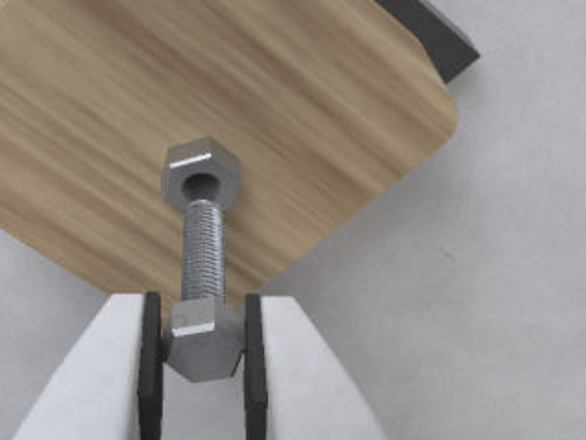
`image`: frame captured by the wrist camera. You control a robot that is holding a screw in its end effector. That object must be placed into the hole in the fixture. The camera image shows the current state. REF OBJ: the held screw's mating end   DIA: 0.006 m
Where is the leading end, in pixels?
[203, 214]
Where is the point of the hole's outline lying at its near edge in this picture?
[200, 172]
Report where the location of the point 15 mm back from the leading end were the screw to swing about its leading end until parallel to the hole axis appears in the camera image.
[209, 287]
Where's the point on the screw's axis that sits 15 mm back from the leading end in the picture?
[203, 283]
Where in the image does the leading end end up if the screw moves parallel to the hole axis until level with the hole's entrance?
[201, 189]
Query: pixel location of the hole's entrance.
[201, 188]
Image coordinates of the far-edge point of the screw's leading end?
[204, 229]
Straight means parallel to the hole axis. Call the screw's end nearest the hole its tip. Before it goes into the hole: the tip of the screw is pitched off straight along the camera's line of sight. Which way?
Away from the lens
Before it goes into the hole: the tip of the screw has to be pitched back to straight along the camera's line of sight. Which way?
Toward the lens
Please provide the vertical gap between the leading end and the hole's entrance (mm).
6.1 mm
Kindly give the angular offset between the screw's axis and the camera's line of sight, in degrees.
38°
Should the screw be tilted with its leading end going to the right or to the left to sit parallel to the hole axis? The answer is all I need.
Left
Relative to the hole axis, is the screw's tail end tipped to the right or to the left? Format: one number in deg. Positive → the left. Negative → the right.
3
